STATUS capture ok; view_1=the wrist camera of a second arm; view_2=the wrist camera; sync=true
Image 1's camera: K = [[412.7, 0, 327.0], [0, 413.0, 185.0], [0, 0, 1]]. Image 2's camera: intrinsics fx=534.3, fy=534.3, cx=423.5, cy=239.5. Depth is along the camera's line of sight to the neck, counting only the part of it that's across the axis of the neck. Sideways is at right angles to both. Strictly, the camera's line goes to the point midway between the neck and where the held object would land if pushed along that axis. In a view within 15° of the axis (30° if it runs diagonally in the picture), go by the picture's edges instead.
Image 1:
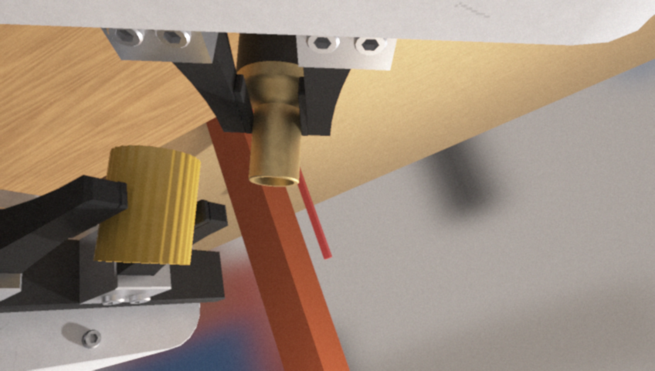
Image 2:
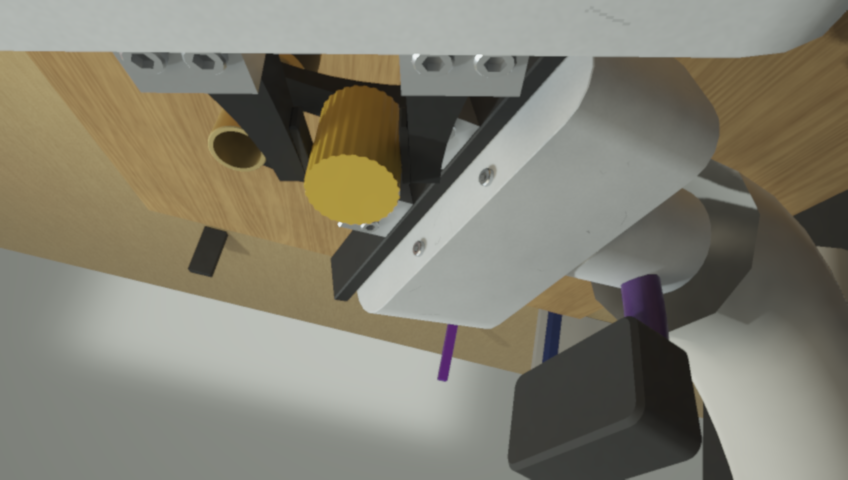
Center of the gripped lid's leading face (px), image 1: x=157, y=157
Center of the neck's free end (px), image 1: x=273, y=181
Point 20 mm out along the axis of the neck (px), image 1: x=268, y=258
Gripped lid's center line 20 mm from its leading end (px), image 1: x=144, y=252
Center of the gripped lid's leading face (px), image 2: x=363, y=122
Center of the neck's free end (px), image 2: x=237, y=150
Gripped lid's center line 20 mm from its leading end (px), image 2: x=353, y=184
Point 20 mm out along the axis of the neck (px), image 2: x=212, y=212
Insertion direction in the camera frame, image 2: [0.02, -0.74, 0.67]
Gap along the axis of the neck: 0 mm
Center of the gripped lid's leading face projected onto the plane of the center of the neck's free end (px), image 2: x=363, y=121
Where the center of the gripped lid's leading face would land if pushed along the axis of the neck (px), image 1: x=157, y=157
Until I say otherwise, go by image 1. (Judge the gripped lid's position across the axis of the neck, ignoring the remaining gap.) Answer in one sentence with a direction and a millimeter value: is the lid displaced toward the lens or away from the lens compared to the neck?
It is displaced 14 mm toward the lens.
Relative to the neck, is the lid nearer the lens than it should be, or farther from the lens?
Nearer
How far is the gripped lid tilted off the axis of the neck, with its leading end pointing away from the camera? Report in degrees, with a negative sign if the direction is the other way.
0
